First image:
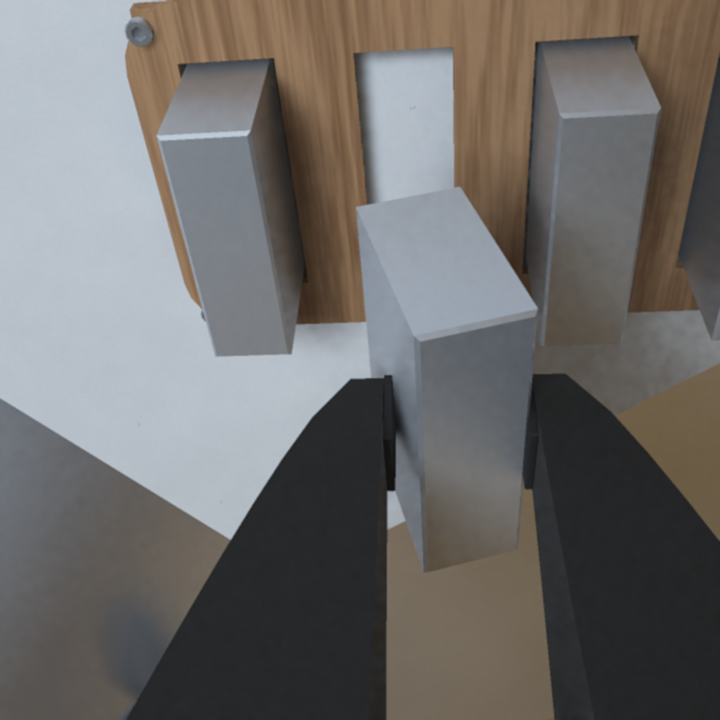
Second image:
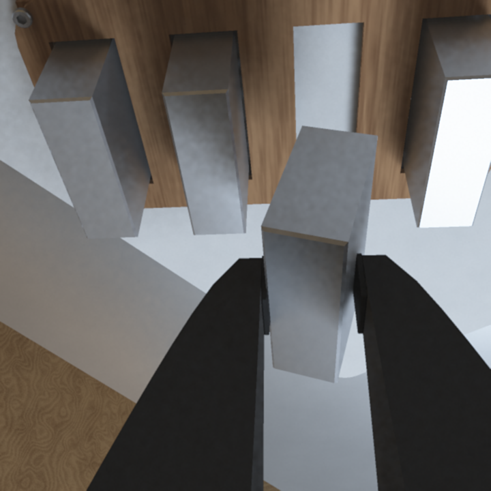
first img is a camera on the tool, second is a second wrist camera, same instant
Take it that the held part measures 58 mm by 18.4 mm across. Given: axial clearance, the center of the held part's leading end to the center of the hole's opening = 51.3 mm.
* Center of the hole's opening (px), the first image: (409,175)
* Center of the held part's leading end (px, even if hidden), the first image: (412,324)
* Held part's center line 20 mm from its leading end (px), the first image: (444,394)
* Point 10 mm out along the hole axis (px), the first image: (409,199)
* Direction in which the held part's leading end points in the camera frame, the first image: [-0.24, -0.65, 0.73]
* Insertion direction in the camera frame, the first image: [0.04, -0.68, 0.73]
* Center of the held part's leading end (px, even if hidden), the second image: (335,213)
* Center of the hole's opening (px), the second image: (326,109)
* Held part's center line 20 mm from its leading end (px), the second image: (319,266)
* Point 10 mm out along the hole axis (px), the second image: (328,127)
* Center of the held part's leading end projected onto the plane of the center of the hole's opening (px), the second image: (325,104)
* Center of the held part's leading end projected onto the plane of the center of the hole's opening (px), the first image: (412,182)
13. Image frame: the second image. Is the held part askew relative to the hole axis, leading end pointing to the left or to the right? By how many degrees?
16 deg right
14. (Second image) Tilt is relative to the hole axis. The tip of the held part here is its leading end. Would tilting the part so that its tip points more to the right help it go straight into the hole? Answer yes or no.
no
